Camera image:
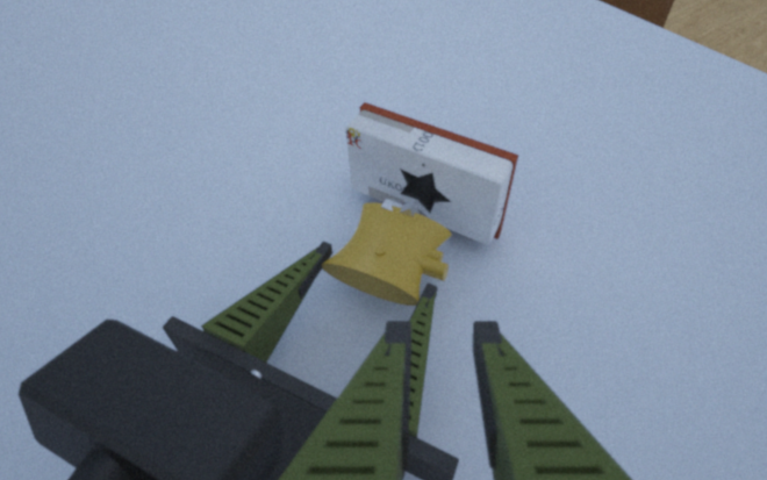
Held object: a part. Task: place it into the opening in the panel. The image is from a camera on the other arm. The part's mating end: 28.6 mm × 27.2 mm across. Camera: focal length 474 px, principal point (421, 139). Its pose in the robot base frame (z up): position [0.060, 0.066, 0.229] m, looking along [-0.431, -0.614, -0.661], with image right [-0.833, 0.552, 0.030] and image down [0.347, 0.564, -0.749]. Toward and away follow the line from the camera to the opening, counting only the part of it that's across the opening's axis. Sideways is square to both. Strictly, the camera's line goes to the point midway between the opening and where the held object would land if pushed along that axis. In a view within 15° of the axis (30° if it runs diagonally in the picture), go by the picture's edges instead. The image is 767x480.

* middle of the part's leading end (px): (411, 210)
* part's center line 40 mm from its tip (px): (377, 268)
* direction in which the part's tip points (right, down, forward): [0.39, -0.60, 0.70]
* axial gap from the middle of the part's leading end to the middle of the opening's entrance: 10.7 mm
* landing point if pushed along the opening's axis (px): (420, 197)
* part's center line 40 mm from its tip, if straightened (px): (372, 266)
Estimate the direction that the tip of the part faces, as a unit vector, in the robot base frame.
[-0.84, -0.55, 0.00]
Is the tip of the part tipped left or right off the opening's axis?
left
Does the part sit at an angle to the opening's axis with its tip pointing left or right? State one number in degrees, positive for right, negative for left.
-3
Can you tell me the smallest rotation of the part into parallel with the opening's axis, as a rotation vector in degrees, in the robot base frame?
[0, 0, -4]
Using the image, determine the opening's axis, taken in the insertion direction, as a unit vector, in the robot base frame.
[-0.87, -0.49, 0.00]
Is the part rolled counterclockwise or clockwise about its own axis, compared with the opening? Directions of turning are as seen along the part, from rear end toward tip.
counterclockwise
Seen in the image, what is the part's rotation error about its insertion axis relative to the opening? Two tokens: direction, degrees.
anticlockwise 4
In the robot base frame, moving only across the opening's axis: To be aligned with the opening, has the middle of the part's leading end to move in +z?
yes
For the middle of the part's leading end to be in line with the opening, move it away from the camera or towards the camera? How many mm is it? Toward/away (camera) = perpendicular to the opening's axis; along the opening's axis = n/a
towards, 6.4 mm
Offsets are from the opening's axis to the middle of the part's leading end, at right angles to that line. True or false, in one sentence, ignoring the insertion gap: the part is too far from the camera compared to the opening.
True, it is too far from the camera.
